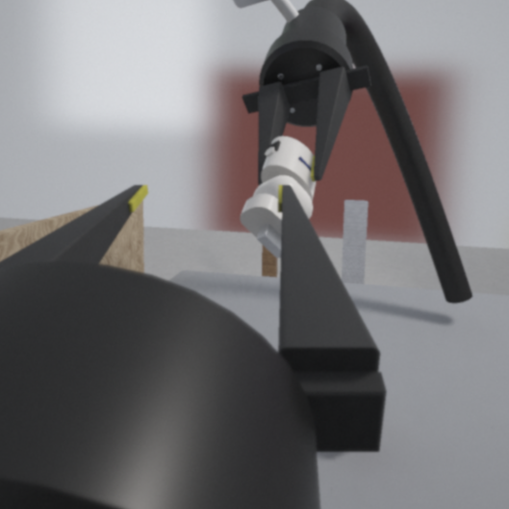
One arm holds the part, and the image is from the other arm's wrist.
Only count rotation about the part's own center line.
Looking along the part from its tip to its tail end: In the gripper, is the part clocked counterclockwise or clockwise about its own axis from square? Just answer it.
Counterclockwise

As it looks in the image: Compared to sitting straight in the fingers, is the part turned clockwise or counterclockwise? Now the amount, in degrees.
21.1° counterclockwise

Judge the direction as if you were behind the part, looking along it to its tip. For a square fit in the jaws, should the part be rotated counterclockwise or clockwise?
Counterclockwise

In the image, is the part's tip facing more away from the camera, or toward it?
Toward
